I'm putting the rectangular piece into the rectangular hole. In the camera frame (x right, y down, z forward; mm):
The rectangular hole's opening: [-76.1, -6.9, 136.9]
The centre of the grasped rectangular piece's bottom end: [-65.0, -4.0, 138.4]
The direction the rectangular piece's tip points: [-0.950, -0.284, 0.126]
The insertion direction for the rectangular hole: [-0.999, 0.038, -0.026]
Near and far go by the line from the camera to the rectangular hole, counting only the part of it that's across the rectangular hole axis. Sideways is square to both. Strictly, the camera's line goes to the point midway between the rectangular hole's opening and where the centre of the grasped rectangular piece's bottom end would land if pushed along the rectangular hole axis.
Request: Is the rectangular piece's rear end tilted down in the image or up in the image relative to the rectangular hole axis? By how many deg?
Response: Down, 18 deg
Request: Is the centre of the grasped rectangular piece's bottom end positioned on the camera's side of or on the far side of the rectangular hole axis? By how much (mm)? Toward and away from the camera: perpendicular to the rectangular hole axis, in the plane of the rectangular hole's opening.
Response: Far side, 1.0 mm
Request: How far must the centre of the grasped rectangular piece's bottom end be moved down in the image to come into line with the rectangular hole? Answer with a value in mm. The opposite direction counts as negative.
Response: -3.4
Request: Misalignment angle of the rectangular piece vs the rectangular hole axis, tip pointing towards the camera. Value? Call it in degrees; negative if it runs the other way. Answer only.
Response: -10
